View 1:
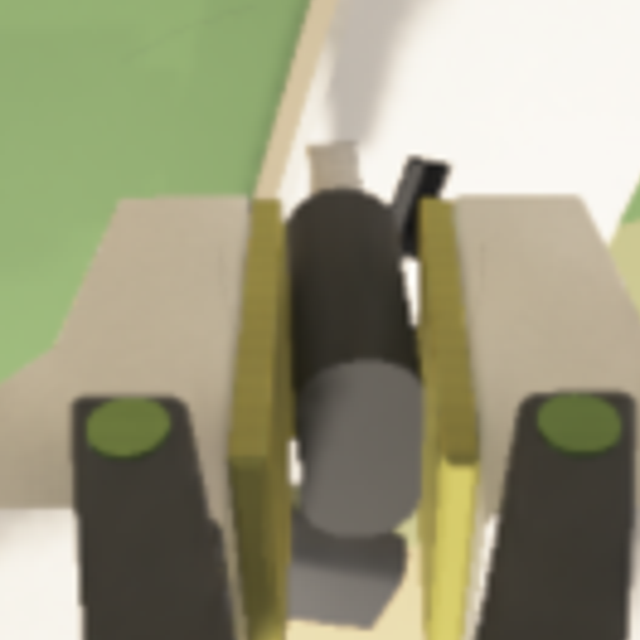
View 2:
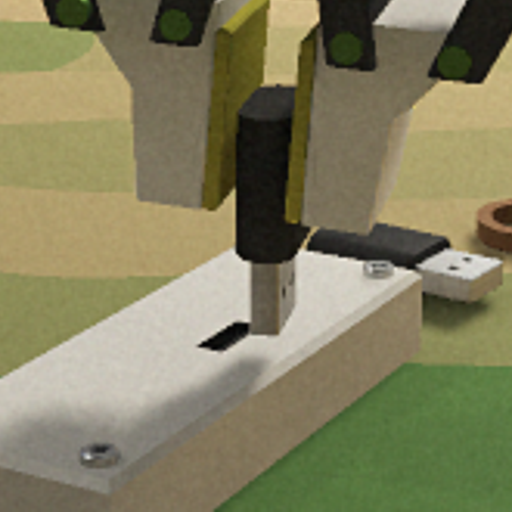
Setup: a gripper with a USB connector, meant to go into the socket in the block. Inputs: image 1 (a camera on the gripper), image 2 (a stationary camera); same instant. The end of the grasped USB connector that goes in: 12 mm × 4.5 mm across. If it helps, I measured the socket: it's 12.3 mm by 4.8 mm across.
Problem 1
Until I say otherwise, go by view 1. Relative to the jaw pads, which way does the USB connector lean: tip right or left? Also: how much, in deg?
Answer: Left, 4 deg
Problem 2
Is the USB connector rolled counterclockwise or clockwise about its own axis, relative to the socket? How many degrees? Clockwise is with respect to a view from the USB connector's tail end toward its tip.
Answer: Counterclockwise, 16 deg
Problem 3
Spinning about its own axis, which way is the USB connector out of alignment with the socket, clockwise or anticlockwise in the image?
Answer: It's out anticlockwise.
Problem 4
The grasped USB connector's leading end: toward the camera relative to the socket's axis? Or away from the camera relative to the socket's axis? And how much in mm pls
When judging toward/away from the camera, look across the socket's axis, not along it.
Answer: Toward, 7 mm
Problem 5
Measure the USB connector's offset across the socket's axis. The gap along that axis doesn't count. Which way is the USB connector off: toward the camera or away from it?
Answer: Toward the camera, 7 mm.
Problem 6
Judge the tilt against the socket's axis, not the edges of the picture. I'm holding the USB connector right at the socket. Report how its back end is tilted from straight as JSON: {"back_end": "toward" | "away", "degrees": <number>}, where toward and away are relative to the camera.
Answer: {"back_end": "toward", "degrees": 3}
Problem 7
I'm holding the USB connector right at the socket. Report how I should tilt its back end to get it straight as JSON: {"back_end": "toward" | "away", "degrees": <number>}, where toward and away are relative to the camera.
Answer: {"back_end": "away", "degrees": 3}
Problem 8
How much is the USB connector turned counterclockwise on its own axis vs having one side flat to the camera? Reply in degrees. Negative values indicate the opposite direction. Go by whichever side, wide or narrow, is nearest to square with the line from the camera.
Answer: -4
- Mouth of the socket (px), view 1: (412, 209)
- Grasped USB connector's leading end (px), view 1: (332, 197)
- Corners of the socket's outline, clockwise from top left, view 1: (407, 153), (455, 163), (416, 262), (371, 253)
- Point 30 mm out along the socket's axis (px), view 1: (455, 428)
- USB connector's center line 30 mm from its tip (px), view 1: (357, 419)
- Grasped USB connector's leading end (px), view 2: (273, 319)
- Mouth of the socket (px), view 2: (229, 336)
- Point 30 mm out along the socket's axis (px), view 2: (232, 144)
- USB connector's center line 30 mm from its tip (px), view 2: (275, 126)
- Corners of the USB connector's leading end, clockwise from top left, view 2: (268, 302), (296, 305), (278, 337), (248, 335)
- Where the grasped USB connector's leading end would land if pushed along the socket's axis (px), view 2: (272, 354)
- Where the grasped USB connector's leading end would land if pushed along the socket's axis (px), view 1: (328, 165)
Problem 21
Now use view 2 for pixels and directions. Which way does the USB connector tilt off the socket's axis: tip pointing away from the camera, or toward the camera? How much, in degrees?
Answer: Away, 3 deg
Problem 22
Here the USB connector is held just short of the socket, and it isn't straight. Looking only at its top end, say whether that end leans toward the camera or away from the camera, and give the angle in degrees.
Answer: Toward the camera, 3°
